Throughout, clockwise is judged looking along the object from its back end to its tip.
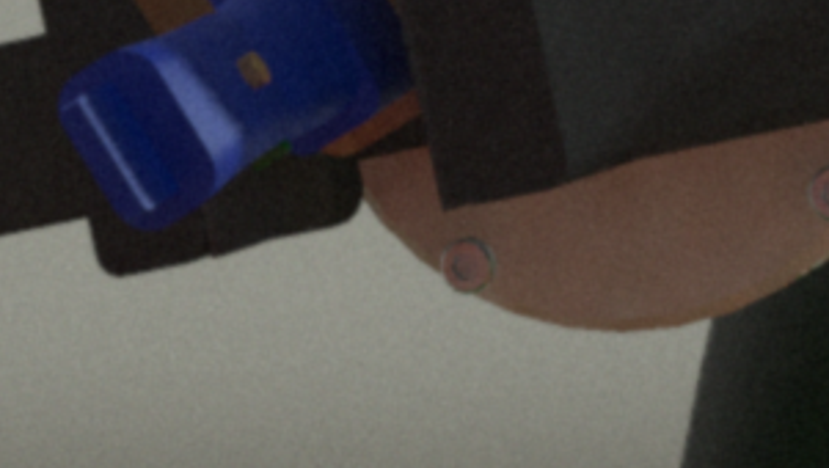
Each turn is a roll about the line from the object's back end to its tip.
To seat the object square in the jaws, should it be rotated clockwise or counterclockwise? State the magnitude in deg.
18.1 degrees counterclockwise
